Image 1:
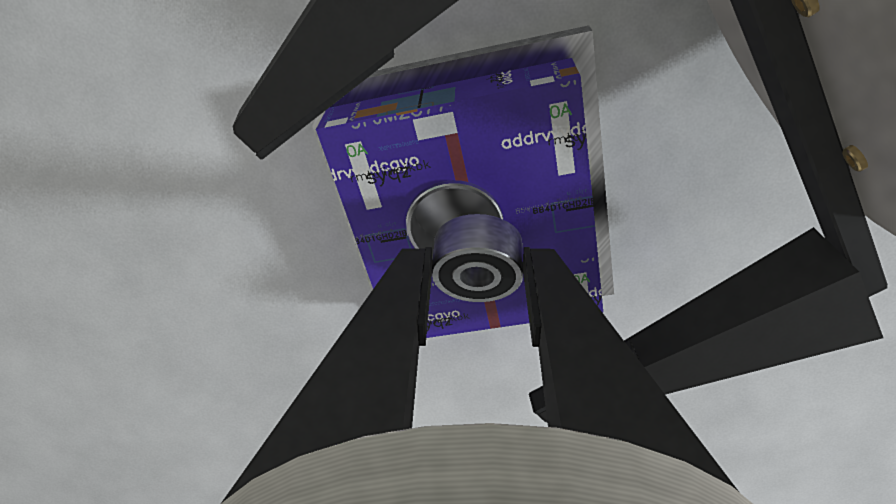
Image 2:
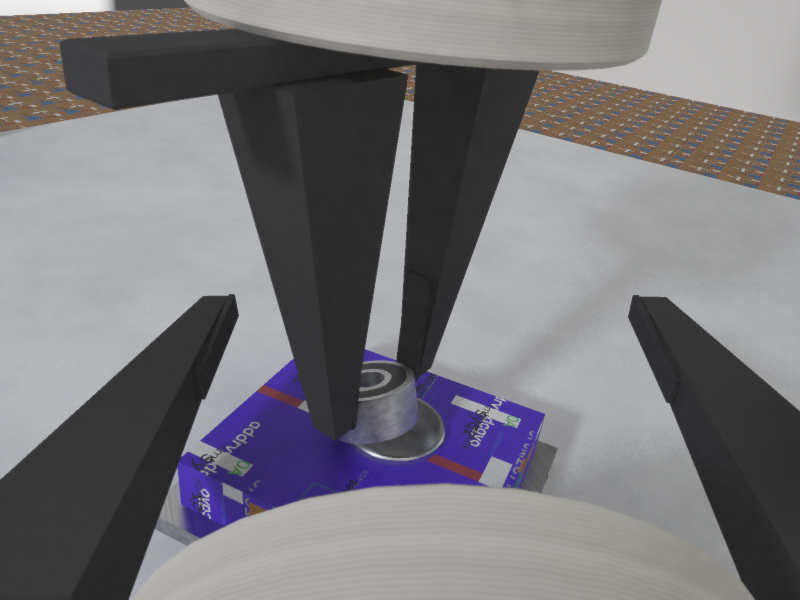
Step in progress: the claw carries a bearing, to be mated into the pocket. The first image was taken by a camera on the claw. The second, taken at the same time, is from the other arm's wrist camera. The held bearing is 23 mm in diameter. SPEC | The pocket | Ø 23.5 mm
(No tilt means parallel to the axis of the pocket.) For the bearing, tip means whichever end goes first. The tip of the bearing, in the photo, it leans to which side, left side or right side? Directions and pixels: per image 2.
right
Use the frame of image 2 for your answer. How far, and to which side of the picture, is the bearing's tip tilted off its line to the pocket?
13° to the right
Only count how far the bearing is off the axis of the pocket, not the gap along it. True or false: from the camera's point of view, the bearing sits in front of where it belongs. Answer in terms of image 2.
True
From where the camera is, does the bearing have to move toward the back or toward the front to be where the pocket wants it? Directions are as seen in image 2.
back
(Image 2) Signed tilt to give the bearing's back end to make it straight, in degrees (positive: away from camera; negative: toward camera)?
-11°
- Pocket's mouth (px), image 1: x=454, y=227
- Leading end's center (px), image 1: x=478, y=243
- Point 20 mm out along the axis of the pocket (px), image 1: x=452, y=272
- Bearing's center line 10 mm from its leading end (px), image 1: x=477, y=274
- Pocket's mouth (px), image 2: x=395, y=423
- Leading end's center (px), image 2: x=372, y=419
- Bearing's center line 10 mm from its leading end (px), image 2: x=367, y=382
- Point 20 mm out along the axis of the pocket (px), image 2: x=403, y=359
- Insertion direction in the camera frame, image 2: [-0.10, 0.86, 0.50]
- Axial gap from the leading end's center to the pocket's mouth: 4 mm
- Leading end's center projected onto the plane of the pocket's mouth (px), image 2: x=371, y=430
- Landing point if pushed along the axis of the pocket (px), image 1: x=478, y=236
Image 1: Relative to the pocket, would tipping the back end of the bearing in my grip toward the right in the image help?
Yes
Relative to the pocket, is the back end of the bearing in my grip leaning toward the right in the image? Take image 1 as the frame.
No
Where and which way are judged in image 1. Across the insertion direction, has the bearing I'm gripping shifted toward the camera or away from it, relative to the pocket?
It has shifted away from the camera.
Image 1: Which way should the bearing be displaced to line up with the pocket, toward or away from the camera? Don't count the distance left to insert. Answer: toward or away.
toward
